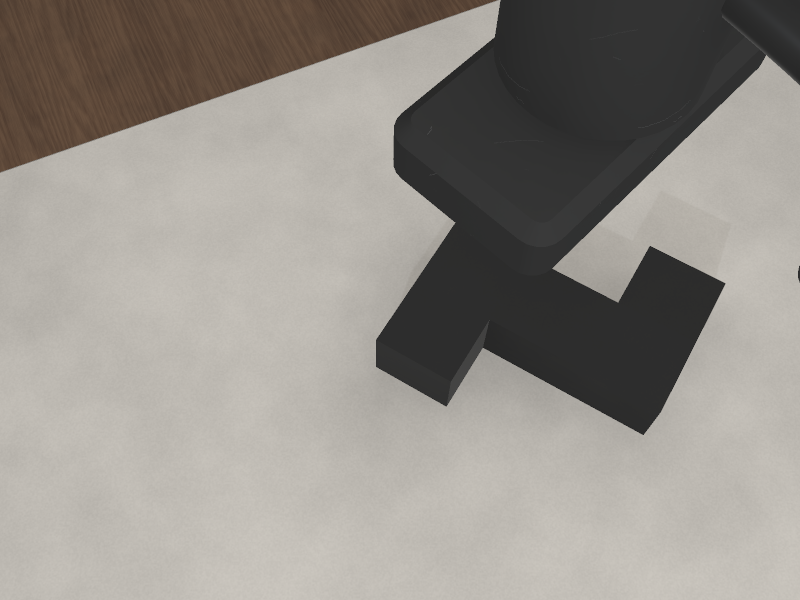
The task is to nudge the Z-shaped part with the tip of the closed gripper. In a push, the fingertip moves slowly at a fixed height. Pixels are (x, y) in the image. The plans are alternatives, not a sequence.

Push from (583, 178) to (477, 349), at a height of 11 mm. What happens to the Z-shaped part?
It slides, and turns counterclockwise by about 40° (seen from above).

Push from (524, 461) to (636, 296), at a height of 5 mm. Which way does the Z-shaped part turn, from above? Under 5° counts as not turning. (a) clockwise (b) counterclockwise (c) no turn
b

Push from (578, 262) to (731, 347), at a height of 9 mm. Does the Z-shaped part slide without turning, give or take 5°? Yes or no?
No

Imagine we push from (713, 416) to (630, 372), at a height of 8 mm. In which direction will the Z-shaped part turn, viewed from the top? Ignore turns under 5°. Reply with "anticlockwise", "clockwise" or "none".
none

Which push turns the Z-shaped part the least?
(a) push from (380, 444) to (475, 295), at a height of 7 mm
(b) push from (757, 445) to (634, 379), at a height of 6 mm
(b)

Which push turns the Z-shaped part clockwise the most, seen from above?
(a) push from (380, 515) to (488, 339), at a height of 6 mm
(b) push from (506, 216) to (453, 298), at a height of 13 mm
(a)
